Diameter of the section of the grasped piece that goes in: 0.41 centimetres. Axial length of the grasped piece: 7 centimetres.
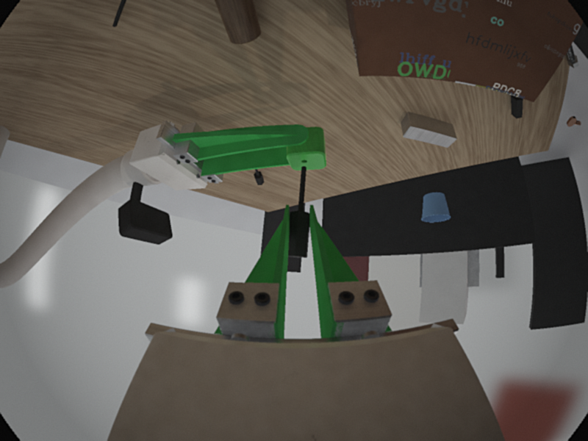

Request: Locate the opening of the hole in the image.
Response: (304, 161)
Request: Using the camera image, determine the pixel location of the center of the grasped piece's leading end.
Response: (304, 166)
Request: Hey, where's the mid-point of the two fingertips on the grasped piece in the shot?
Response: (299, 213)
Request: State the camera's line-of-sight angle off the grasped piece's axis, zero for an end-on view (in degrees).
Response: 64
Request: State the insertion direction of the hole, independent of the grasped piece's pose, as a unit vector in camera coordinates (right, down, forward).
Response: [0.01, -0.97, 0.23]
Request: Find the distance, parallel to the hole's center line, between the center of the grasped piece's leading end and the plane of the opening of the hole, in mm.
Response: 3.7 mm
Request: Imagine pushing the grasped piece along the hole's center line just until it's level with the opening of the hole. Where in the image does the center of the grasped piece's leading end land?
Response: (304, 162)
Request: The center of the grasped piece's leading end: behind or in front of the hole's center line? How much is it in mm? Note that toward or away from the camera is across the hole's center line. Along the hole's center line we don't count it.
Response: 2.0 mm behind
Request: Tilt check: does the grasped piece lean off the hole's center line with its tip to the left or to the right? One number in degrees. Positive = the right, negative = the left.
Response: 4
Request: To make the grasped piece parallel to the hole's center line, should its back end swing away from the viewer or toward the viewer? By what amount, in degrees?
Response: 1 degree toward
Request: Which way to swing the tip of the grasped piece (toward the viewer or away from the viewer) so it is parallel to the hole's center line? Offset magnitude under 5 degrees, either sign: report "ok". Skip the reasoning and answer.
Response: ok
